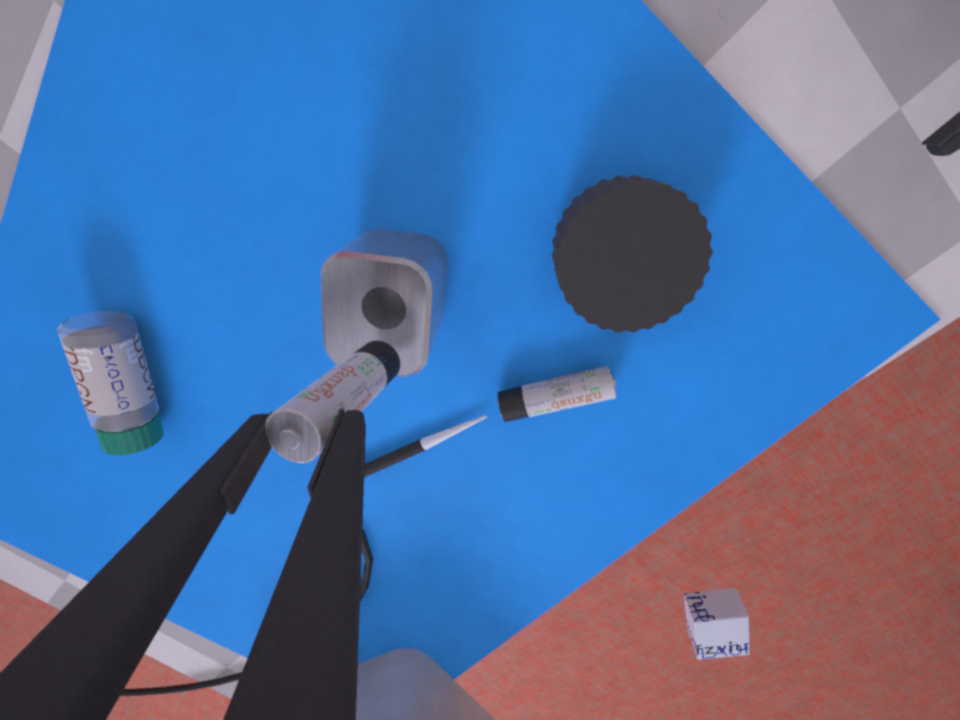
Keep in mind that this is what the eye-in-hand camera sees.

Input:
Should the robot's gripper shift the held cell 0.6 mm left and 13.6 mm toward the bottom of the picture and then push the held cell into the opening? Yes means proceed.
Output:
No. That move goes the wrong way. Swing the held cell's back end 9° right and 4° toward the bottom of the picture, pivoting on its tip. Shift the held cell 0.6 mm left and 13.6 mm toward the top of the picture. Then slide it straight in.
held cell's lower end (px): (380, 360)
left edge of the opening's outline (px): (361, 308)
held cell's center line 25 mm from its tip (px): (343, 392)
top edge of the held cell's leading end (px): (378, 340)
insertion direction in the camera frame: [0.06, -0.44, 0.90]
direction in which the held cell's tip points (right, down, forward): [0.21, -0.36, 0.91]
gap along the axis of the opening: 12.3 mm
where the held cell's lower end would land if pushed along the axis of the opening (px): (389, 345)
